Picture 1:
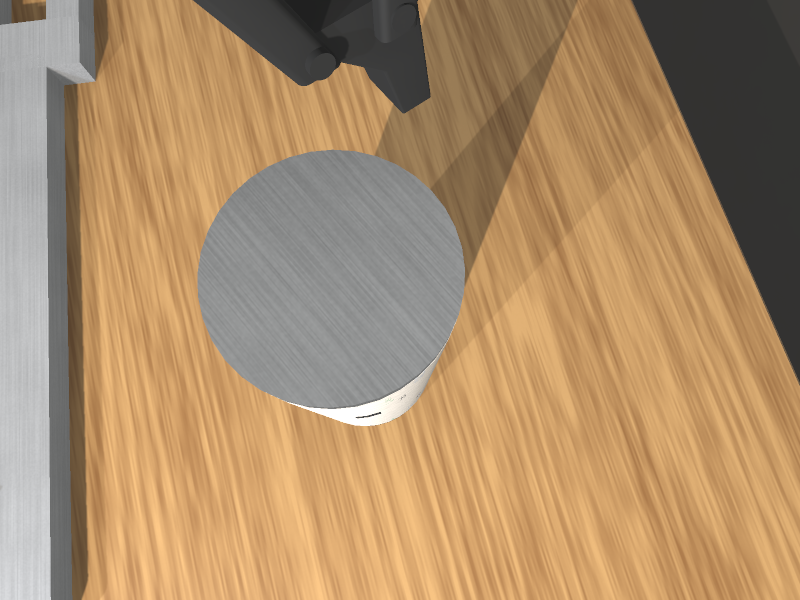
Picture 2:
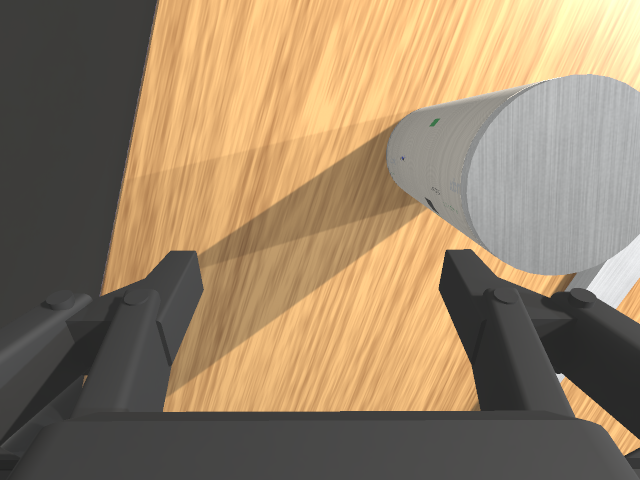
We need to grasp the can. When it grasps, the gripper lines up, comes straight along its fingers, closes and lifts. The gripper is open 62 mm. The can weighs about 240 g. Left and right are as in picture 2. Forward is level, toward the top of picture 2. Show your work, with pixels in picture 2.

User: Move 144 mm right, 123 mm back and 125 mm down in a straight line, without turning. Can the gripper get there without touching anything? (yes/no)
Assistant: Path of the gripper's tip: (320, 270) to (543, 384)
Height above the table: 143 mm to 19 mm
Nothing is in the way.
Answer: yes
